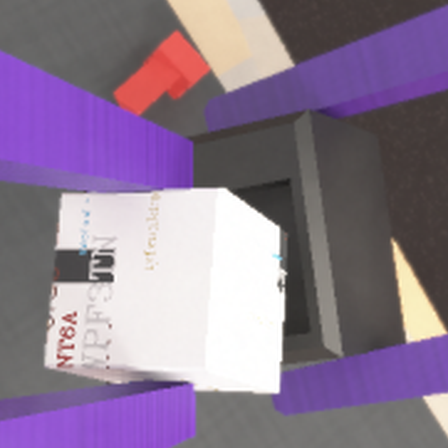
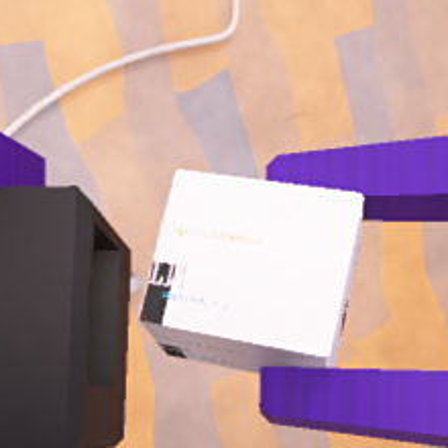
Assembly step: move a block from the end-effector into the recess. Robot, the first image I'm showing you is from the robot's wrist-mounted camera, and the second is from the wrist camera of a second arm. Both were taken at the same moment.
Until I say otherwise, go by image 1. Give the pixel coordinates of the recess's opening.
(230, 266)
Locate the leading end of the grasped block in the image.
(210, 312)
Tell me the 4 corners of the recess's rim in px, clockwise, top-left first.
(156, 205), (290, 178), (311, 332), (174, 351)
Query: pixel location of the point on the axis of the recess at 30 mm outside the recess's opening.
(127, 263)
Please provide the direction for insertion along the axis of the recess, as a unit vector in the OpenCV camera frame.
[0.45, 0.02, 0.89]
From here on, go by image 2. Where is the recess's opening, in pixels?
(105, 311)
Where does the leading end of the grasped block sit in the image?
(169, 267)
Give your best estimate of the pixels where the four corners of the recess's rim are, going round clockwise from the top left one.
(94, 221), (120, 250), (114, 389), (86, 384)
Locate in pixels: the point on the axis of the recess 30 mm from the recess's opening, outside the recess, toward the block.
(309, 316)
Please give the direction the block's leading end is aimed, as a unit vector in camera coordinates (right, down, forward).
[-0.92, -0.19, 0.35]
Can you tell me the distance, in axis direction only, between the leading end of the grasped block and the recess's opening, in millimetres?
9.6 mm
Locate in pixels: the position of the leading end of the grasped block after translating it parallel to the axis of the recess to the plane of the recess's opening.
(106, 267)
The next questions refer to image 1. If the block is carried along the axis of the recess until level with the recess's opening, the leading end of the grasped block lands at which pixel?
(239, 310)
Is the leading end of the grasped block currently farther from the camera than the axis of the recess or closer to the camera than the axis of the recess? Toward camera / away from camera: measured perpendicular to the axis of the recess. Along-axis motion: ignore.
Closer
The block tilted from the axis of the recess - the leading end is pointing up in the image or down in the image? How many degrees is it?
Down, 11°
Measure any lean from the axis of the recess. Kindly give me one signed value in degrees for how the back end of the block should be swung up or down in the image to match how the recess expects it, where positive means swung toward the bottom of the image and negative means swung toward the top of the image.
+11°
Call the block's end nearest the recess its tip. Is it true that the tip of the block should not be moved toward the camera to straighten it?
No
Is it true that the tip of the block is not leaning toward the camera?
Yes
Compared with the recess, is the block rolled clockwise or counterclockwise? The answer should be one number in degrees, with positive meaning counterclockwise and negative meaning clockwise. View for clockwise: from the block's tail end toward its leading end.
-8
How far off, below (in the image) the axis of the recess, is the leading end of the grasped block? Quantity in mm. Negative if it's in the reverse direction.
6.7
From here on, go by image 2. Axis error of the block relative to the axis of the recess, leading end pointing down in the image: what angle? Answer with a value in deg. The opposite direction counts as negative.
-9
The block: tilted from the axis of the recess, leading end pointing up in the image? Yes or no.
Yes
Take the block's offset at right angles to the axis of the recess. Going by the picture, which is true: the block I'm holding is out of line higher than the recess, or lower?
higher
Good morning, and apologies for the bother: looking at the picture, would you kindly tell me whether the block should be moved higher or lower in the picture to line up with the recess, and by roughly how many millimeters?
Lower, by 6.8 mm
